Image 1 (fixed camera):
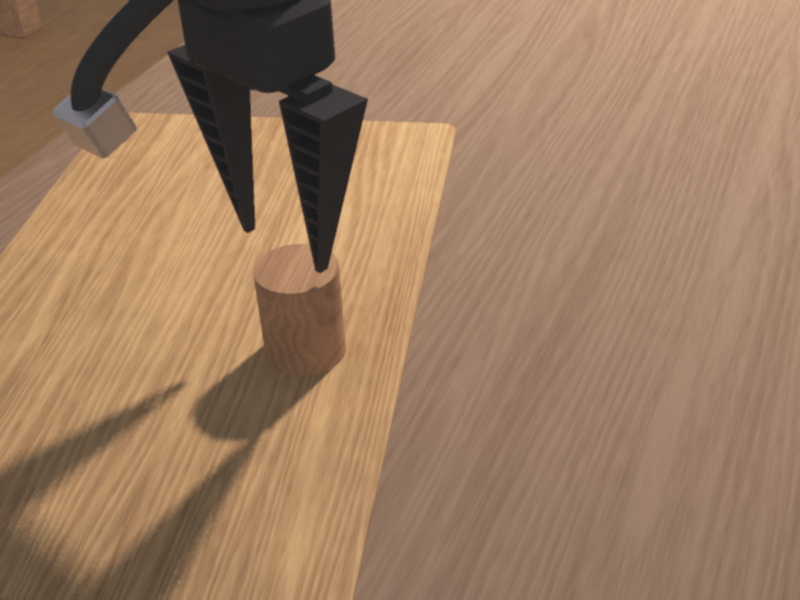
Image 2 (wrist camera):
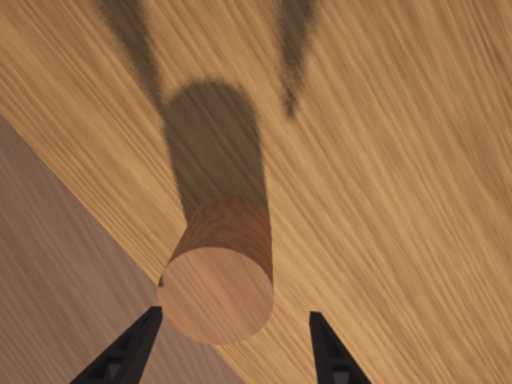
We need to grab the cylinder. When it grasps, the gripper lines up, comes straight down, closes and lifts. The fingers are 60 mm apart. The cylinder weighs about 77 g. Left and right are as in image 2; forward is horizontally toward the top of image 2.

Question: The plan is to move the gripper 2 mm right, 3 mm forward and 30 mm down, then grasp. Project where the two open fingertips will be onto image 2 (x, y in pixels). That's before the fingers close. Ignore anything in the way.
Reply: [183, 265] and [305, 269]

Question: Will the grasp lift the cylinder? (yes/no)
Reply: no

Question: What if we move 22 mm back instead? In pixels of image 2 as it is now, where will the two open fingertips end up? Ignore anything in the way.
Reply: [167, 353] and [306, 358]

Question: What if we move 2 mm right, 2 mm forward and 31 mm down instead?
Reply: [184, 266] and [305, 270]

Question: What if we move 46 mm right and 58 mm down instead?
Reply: [272, 245] and [377, 248]

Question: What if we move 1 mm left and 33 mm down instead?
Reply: [181, 267] and [299, 271]

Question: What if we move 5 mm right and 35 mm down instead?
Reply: [192, 265] and [309, 269]

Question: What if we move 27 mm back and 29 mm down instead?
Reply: [184, 317] and [299, 320]
